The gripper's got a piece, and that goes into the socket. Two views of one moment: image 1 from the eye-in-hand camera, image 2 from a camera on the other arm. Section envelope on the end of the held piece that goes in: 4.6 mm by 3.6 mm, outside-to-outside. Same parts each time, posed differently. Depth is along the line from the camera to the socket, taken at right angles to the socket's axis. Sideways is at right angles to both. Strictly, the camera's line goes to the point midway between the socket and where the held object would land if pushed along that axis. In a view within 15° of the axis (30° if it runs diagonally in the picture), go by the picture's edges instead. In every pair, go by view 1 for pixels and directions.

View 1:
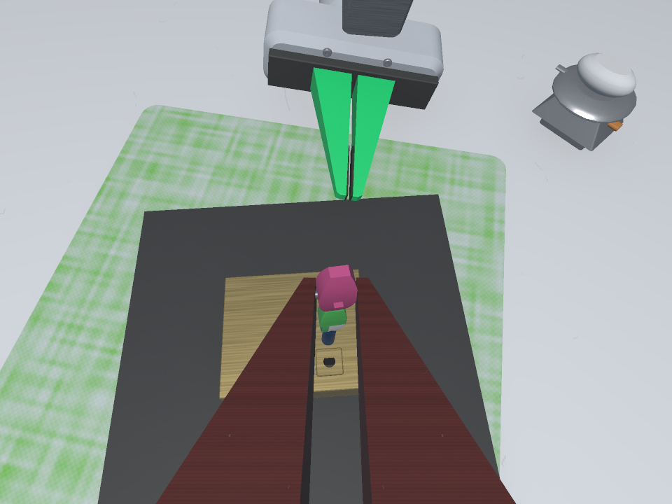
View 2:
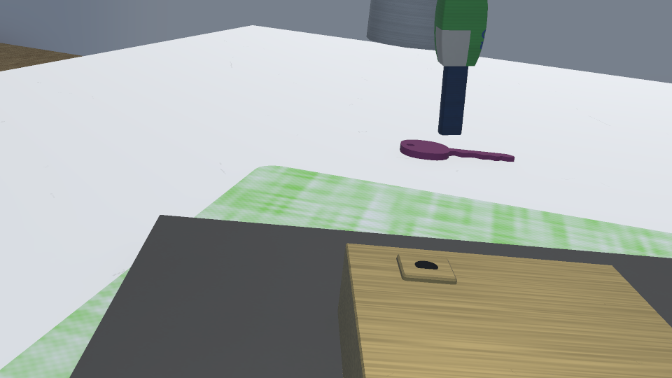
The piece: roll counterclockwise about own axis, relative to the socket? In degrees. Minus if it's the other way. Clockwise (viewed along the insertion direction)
6
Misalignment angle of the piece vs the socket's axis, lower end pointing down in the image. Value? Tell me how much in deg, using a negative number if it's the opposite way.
5
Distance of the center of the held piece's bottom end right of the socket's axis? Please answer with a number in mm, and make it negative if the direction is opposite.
-0.1
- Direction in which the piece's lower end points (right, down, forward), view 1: [-0.07, 0.52, 0.85]

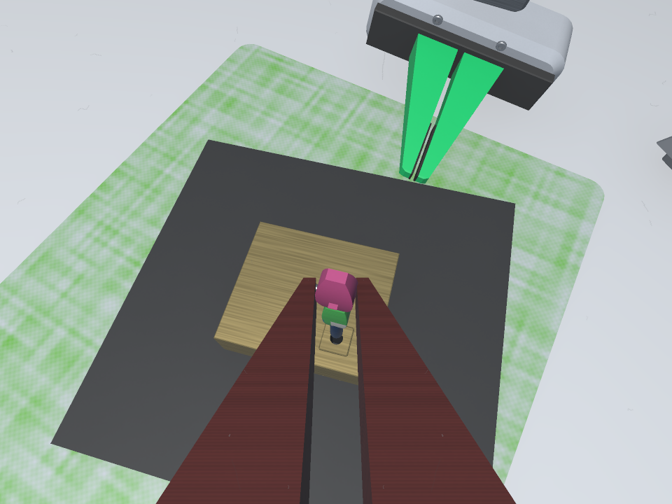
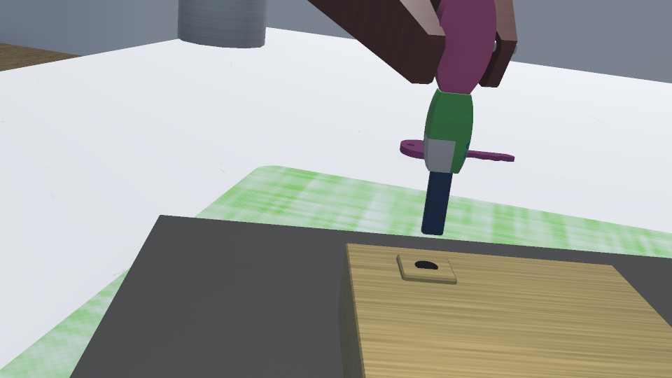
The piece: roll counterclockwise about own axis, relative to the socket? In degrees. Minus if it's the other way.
0
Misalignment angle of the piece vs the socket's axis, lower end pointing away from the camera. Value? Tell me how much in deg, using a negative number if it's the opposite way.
0
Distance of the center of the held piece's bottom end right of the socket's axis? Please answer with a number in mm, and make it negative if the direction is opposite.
0.0
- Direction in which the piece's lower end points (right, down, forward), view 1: [0.00, 0.45, 0.89]

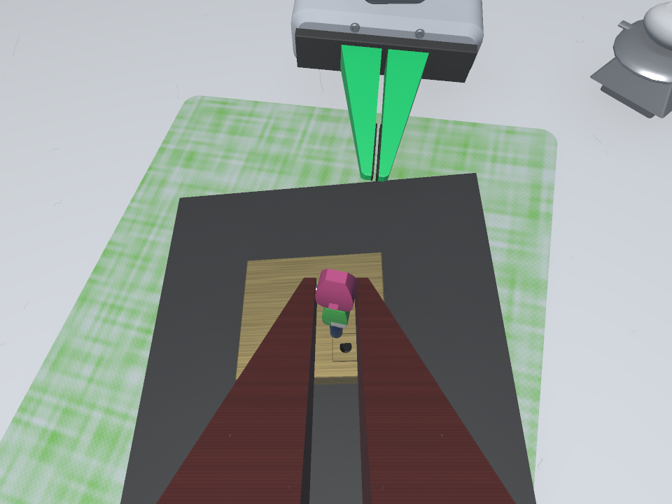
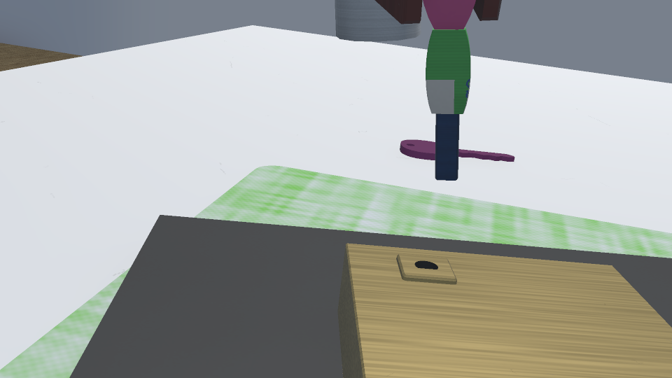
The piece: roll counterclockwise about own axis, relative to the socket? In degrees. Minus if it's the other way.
-12
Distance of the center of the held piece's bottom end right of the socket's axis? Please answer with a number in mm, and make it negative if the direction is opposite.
-0.6
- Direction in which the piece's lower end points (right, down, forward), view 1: [0.00, 0.45, 0.89]

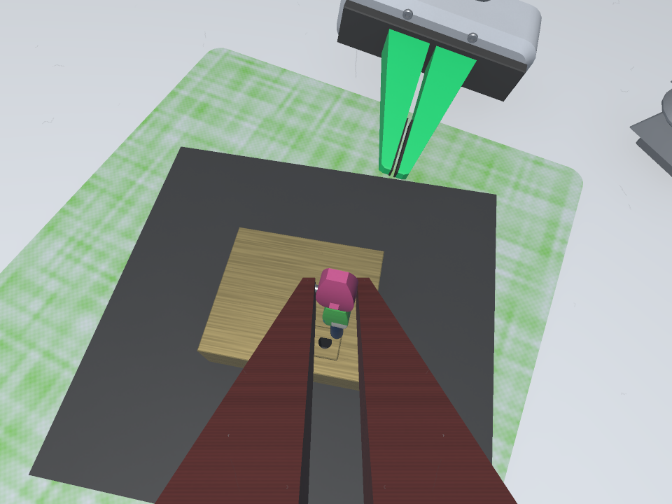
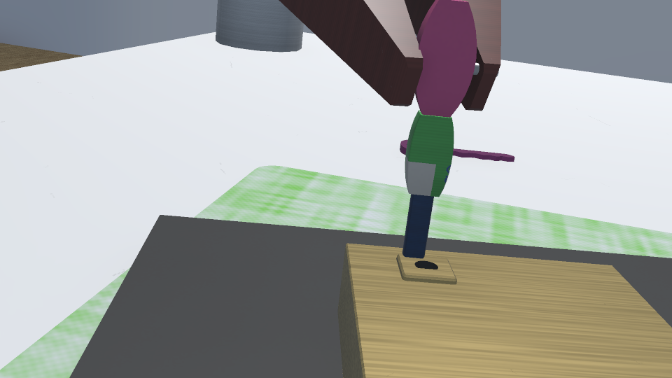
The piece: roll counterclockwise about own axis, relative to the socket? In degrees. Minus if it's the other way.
-2
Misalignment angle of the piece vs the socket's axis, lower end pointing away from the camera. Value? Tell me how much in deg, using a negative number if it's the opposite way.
0
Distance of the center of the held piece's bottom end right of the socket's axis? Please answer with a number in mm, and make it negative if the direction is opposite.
4.3
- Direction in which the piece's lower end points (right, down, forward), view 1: [0.00, 0.46, 0.89]

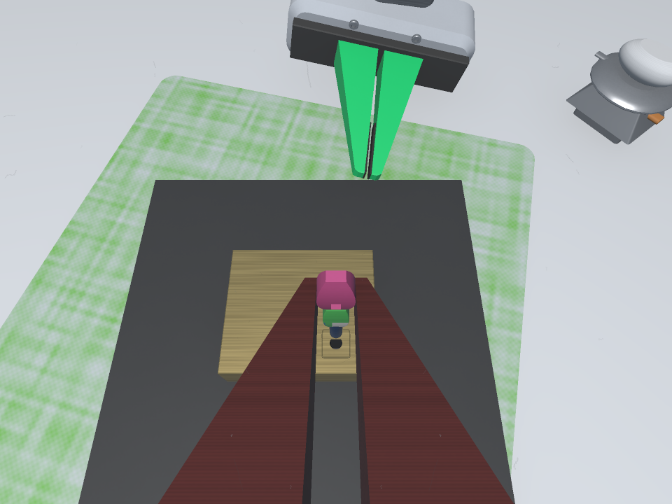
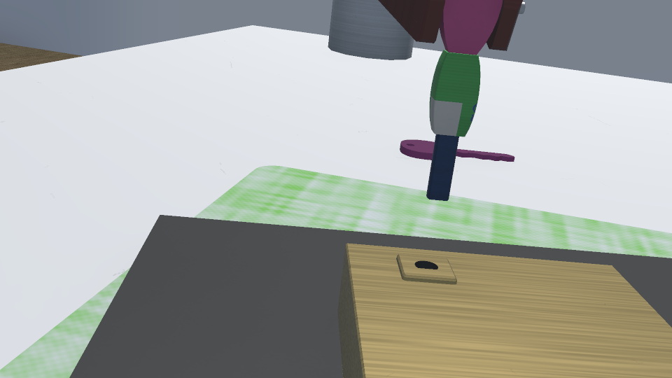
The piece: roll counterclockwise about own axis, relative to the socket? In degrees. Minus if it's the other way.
0
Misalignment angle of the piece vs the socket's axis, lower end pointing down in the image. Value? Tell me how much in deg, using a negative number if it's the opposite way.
0
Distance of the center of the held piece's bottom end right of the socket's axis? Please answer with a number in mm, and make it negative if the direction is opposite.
0.0
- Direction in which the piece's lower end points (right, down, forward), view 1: [0.00, 0.45, 0.89]

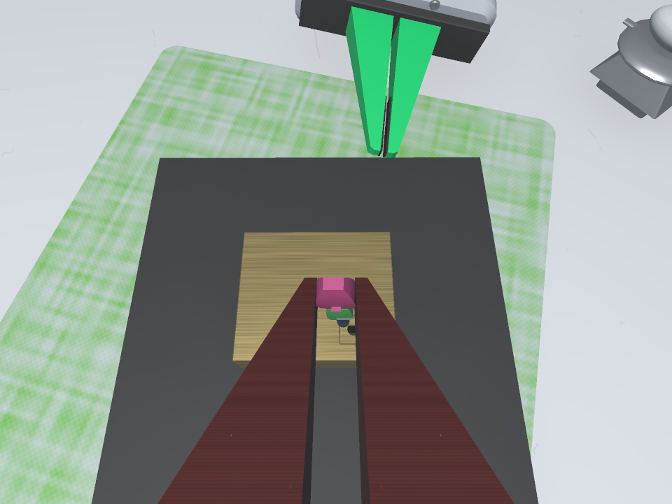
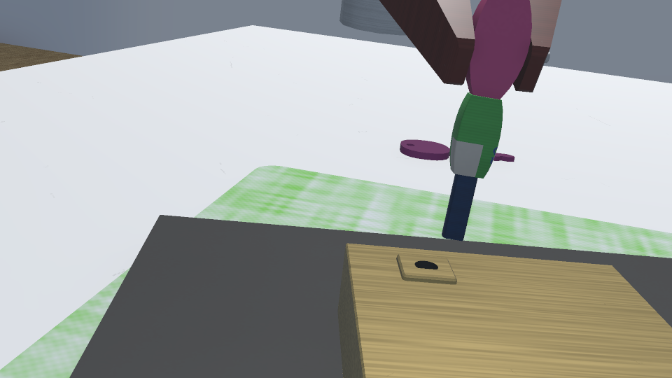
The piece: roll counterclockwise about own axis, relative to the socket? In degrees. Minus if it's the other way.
-2
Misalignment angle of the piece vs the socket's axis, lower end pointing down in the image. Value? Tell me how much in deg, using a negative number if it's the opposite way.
-3
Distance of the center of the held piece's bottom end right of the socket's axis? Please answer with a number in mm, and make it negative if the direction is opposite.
-4.1
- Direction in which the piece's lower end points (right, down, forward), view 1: [0.07, 0.34, 0.94]
